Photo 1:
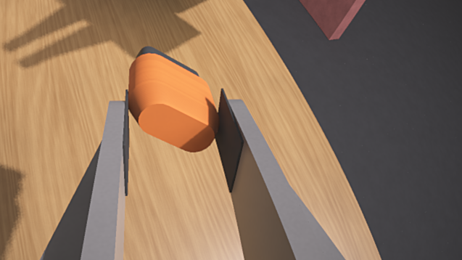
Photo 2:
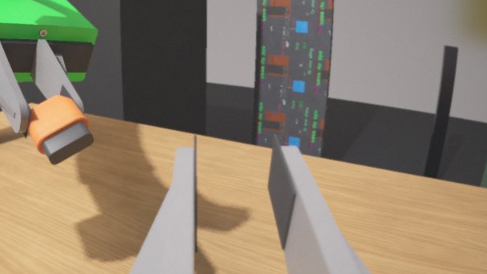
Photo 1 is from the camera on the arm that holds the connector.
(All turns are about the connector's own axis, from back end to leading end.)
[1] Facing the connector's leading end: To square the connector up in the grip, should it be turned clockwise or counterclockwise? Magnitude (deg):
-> Clockwise, 31.1 degrees

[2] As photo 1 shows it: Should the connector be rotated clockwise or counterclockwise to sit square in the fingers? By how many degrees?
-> Counterclockwise, 31.1 degrees

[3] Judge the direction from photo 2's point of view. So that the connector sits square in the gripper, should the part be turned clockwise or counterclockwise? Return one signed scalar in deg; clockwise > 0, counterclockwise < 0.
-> 31.1

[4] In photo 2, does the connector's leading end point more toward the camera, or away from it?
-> Toward
